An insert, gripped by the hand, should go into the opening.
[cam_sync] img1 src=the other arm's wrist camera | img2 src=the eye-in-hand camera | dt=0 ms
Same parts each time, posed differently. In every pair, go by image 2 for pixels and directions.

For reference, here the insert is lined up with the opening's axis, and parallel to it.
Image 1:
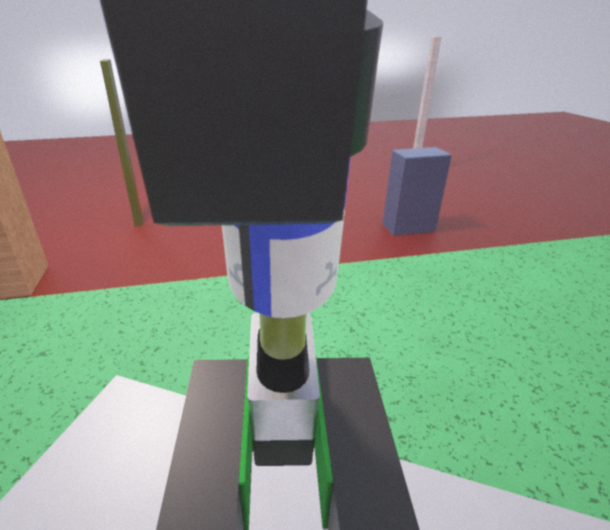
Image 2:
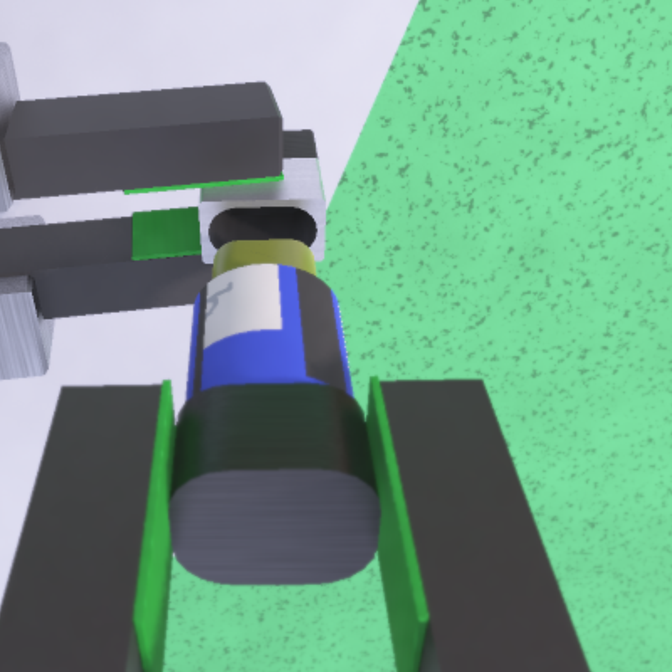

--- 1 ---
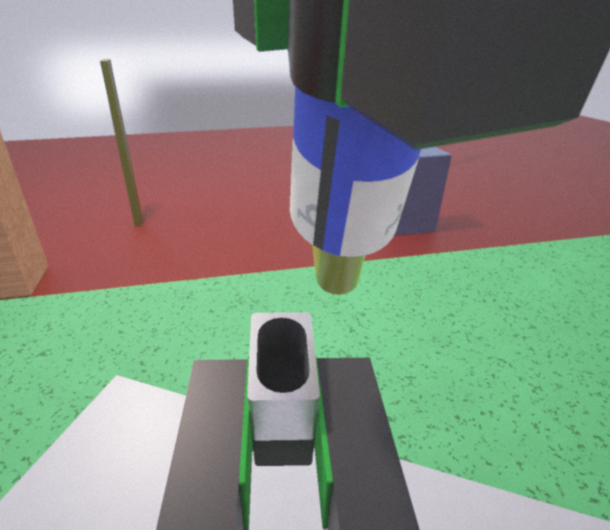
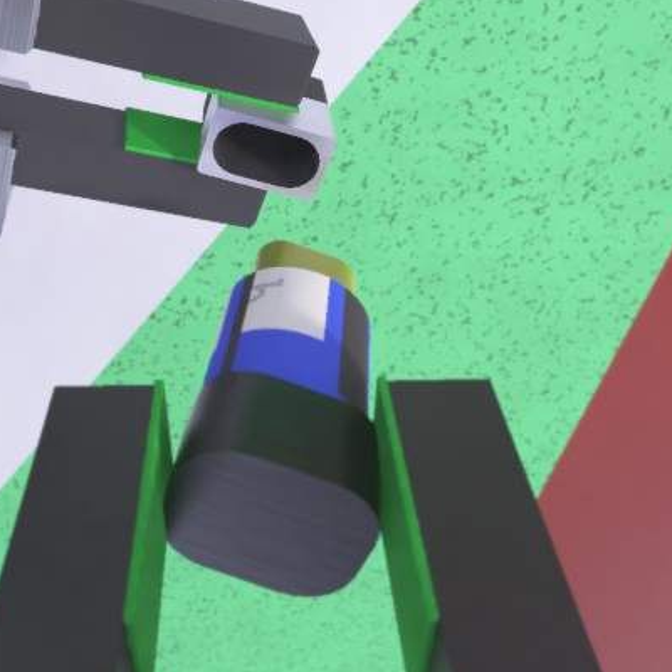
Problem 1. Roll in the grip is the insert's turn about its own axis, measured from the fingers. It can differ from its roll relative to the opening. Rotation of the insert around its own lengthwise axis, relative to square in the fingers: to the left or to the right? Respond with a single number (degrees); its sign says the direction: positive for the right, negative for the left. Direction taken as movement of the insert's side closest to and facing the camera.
19

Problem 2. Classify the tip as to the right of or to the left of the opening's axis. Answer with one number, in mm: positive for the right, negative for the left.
5.8

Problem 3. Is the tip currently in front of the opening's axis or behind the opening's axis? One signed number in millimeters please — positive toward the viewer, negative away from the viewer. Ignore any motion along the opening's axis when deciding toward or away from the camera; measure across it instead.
-15.6
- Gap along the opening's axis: 17.4 mm
